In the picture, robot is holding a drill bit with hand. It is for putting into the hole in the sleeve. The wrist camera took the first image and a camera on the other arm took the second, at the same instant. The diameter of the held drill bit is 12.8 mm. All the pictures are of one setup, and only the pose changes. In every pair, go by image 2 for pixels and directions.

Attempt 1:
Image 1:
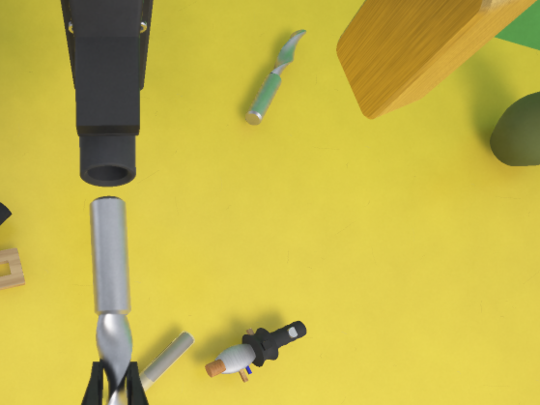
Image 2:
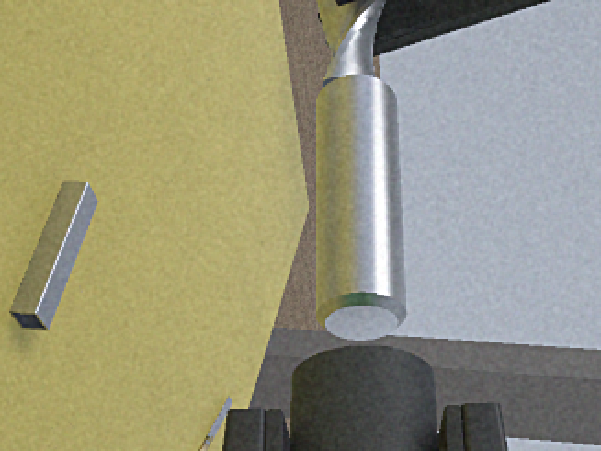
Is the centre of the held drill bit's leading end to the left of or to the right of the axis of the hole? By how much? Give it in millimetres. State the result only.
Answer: 0 mm
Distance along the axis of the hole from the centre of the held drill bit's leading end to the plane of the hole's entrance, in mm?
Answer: 9 mm

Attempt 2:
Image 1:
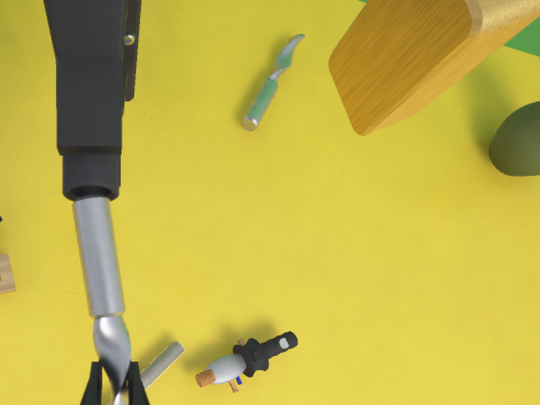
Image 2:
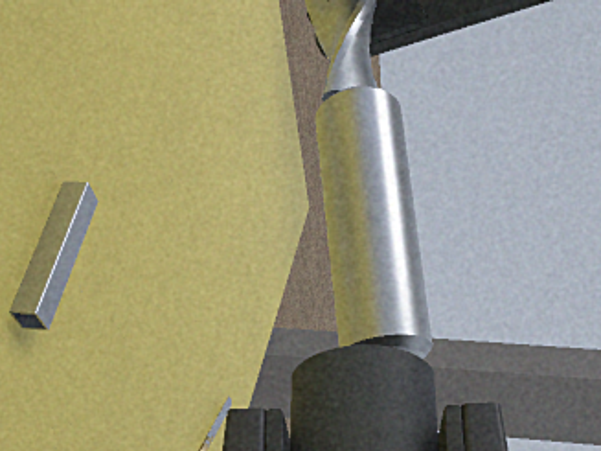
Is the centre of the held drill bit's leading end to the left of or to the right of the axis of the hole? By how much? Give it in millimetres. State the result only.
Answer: 3 mm right
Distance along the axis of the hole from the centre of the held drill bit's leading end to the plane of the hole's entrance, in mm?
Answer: 3 mm

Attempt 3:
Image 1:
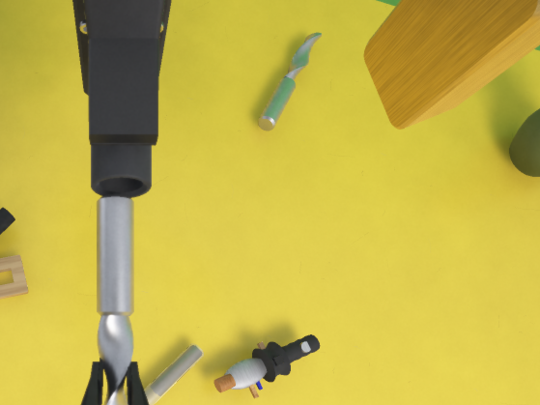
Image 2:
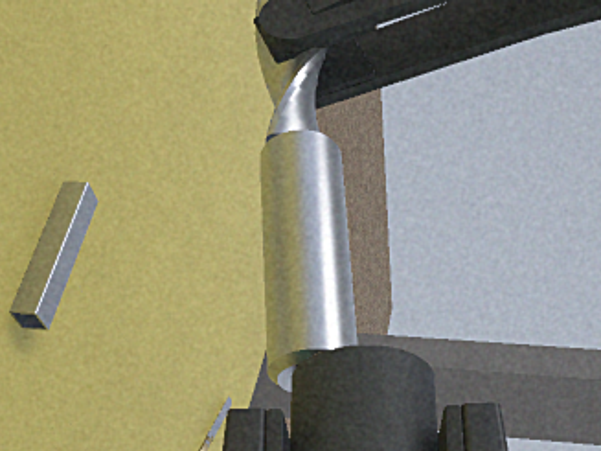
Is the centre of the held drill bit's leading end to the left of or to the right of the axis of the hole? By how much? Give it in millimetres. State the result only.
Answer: 7 mm left
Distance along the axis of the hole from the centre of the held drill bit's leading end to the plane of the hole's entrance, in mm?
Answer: 1 mm
